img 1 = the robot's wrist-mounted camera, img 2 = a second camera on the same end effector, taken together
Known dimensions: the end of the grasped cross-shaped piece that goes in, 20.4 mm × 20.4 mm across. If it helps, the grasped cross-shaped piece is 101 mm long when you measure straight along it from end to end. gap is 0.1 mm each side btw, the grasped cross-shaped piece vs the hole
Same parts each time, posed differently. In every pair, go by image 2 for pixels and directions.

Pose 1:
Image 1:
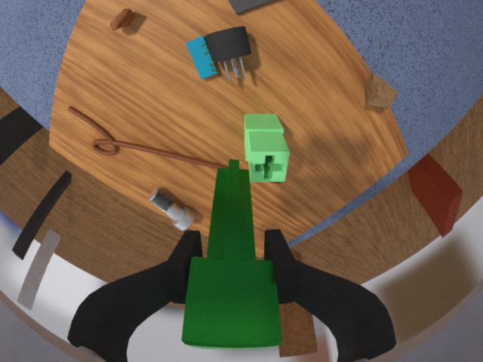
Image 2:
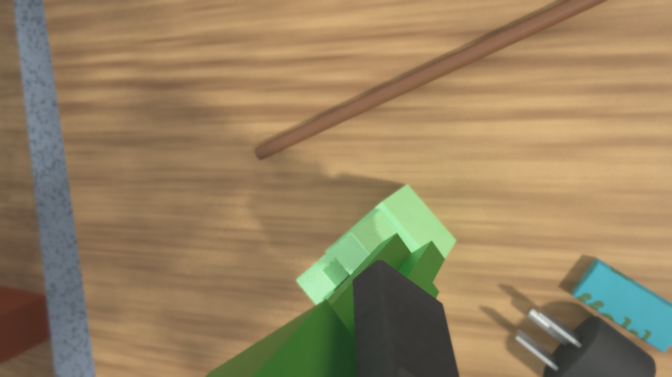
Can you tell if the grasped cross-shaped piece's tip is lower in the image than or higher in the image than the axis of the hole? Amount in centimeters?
Higher, 1.4 cm
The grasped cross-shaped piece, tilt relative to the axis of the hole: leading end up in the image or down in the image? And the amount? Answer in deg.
Up, 1°
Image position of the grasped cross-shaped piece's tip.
[409, 267]
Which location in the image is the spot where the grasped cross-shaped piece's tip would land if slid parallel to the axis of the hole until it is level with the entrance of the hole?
[418, 255]
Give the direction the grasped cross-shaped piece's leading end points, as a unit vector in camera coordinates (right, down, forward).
[0.35, -0.21, 0.91]
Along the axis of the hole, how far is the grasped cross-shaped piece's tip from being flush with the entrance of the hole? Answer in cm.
1.1 cm

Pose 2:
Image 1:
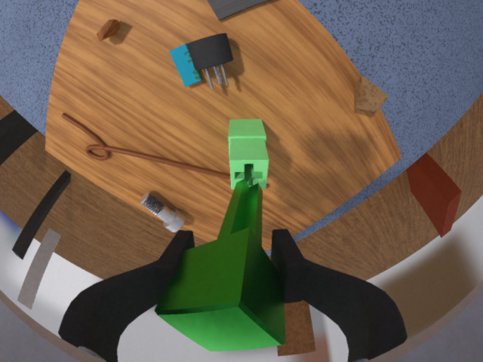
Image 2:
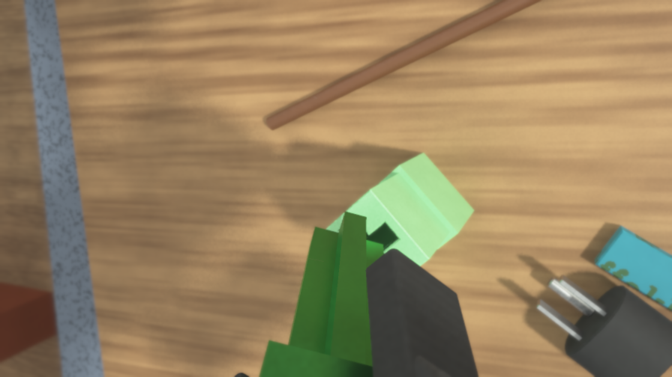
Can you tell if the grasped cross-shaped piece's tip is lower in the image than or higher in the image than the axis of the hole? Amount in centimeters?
Higher, 0.5 cm
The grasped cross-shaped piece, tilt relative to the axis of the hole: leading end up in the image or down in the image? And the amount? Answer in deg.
Up, 9°
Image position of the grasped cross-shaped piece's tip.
[346, 244]
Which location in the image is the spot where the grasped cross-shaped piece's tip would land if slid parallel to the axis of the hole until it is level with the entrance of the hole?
[360, 234]
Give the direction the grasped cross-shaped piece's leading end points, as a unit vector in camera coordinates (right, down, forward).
[0.06, -0.35, 0.93]
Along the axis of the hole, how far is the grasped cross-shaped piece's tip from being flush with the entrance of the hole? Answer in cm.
1.2 cm

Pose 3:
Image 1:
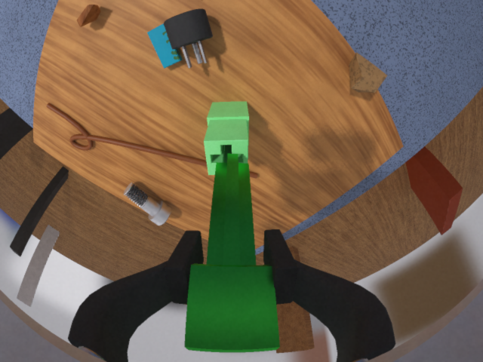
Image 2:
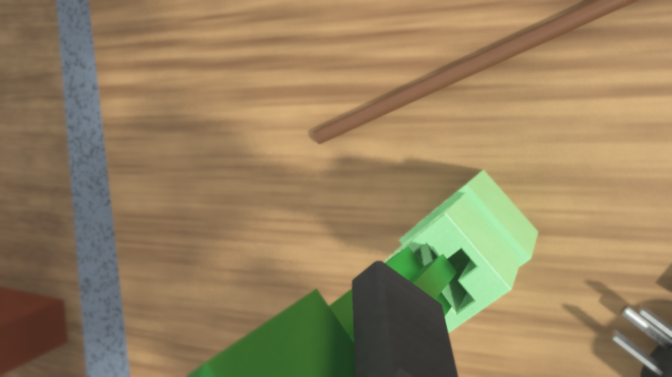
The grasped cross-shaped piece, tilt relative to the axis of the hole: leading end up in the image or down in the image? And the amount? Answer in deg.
Down, 2°
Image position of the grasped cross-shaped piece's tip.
[421, 281]
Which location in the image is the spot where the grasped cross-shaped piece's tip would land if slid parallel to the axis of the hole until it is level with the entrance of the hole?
[425, 276]
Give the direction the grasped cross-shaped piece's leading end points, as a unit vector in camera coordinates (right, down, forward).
[0.42, -0.14, 0.90]
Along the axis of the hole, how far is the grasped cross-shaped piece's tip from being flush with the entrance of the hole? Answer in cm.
0.4 cm

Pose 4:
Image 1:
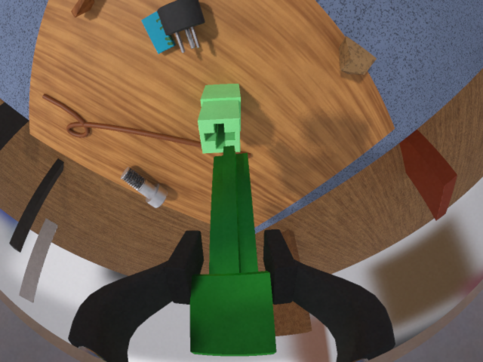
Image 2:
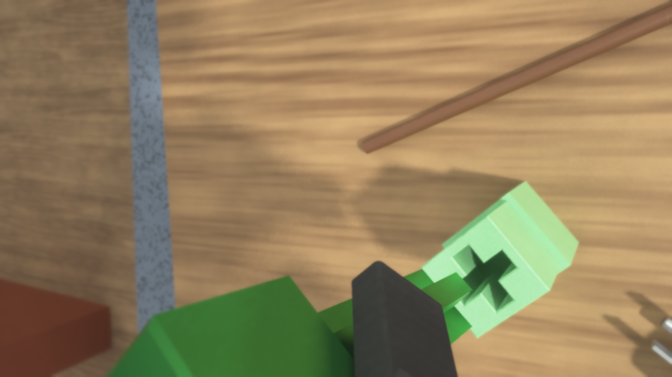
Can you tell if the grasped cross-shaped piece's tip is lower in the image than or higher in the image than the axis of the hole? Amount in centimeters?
Lower, 0.3 cm
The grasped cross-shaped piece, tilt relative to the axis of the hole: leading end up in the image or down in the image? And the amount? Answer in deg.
Down, 5°
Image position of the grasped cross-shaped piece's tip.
[438, 304]
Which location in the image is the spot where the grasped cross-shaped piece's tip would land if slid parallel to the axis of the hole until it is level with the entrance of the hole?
[457, 284]
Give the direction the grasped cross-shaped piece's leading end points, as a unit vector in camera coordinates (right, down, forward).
[0.52, -0.04, 0.86]
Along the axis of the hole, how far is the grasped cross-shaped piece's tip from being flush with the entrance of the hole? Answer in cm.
2.0 cm

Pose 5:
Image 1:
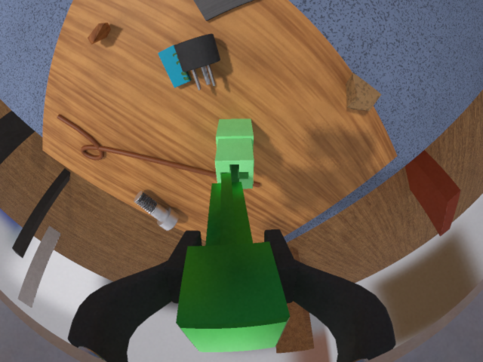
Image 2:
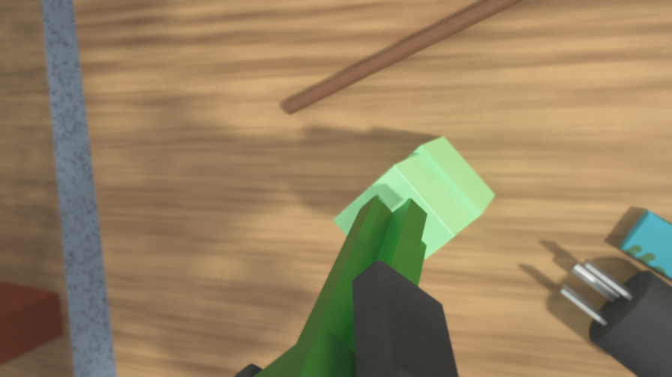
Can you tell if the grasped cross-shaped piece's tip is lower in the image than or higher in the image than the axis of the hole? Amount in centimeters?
Higher, 0.3 cm
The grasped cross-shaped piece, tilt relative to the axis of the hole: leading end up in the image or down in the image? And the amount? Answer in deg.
Up, 14°
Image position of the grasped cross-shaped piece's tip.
[393, 227]
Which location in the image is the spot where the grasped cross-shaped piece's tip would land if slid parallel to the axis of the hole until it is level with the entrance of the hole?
[404, 218]
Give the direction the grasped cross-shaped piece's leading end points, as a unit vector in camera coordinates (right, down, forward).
[0.25, -0.41, 0.88]
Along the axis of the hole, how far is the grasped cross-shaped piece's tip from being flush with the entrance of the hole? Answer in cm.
1.2 cm

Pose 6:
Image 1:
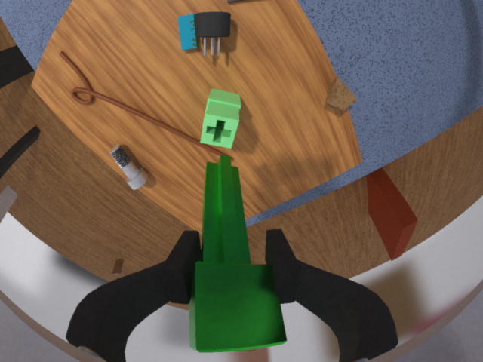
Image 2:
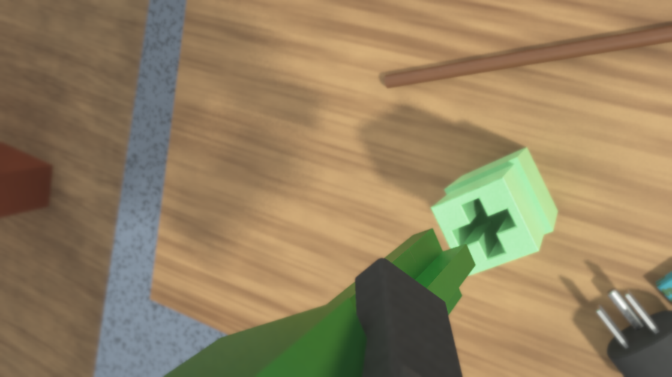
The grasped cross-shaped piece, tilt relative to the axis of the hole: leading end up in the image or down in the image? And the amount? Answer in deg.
Up, 2°
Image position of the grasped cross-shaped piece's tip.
[437, 264]
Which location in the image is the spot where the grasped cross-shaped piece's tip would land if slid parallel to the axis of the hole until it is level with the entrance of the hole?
[468, 227]
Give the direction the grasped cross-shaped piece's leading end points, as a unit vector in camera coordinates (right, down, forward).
[0.45, -0.20, 0.87]
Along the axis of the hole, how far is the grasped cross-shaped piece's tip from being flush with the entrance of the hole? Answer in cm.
4.4 cm
